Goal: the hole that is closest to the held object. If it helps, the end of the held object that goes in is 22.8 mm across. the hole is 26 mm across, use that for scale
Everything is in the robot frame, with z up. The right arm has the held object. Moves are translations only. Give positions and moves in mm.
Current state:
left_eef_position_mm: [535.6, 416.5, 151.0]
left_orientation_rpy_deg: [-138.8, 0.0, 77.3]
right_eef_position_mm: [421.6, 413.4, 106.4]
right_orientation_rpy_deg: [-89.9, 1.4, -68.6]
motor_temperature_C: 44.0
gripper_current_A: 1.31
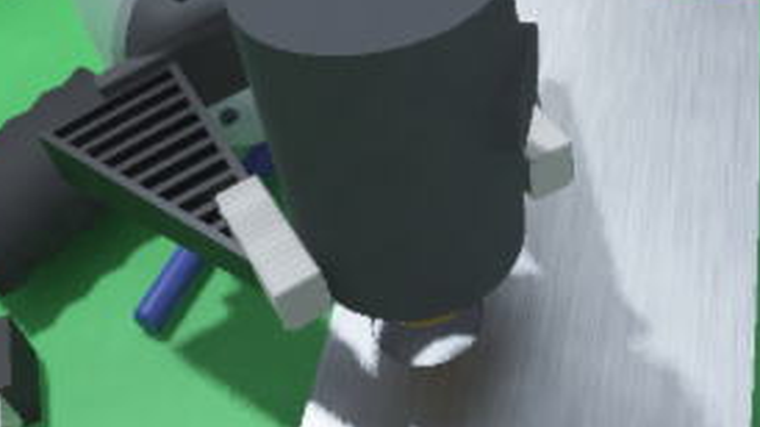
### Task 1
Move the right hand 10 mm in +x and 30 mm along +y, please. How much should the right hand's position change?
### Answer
[10.0, 30.0, 0.0]

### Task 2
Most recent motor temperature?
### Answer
44.0 C
